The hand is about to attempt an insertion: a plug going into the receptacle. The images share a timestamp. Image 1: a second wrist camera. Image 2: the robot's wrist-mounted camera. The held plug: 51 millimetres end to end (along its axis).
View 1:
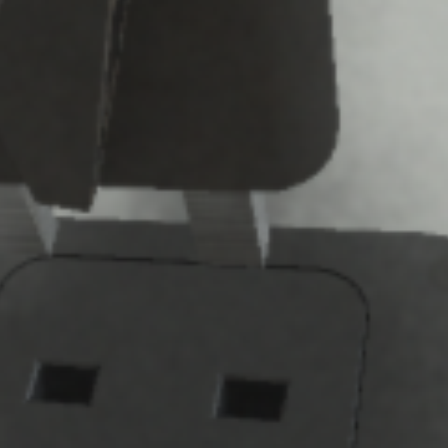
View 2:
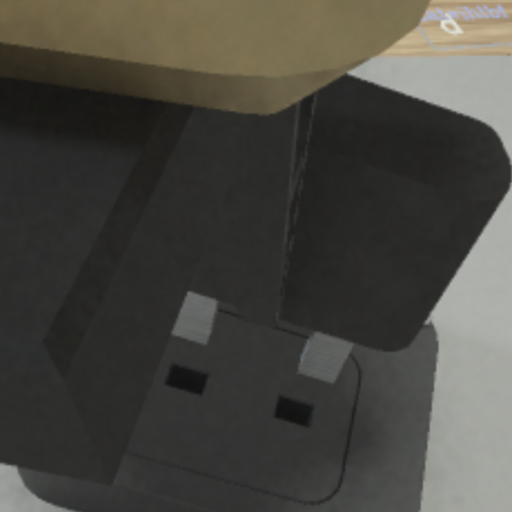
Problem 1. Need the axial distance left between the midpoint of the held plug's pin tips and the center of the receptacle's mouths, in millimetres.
21.7
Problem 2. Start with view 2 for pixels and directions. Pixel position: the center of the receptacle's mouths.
(241, 394)
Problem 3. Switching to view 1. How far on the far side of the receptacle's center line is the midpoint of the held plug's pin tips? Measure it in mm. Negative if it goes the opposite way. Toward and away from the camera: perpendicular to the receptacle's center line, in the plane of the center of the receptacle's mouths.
+3.3
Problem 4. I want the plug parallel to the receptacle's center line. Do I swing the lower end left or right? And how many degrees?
1° left
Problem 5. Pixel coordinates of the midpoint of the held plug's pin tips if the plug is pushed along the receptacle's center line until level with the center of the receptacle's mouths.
(163, 361)
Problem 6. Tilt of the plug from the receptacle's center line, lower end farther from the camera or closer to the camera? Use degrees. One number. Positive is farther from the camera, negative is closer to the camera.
+2
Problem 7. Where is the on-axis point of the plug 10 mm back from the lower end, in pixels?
(107, 184)
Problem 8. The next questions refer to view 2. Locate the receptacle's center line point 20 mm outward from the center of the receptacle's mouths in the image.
(260, 339)
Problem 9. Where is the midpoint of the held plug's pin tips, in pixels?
(254, 351)
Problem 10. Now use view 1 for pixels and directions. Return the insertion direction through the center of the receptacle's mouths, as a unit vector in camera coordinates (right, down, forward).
[0.17, 0.60, 0.78]
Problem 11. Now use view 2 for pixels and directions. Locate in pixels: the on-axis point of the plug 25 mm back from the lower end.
(287, 251)
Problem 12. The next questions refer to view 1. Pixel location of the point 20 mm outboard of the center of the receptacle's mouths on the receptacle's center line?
(121, 286)
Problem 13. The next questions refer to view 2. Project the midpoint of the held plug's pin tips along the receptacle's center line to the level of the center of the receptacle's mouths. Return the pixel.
(235, 410)
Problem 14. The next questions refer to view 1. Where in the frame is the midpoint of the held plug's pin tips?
(128, 246)
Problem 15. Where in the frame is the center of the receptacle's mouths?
(155, 389)
